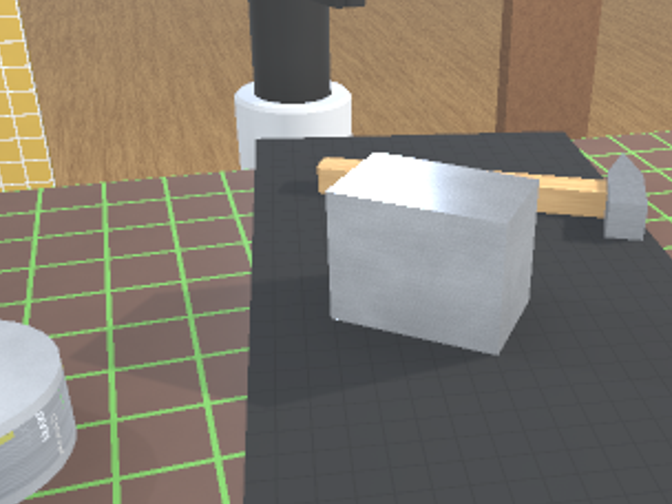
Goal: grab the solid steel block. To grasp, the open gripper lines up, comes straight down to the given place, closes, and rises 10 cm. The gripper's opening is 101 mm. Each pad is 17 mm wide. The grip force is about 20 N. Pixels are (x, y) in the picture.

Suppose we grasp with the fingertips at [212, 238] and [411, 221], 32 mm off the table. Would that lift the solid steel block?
No.
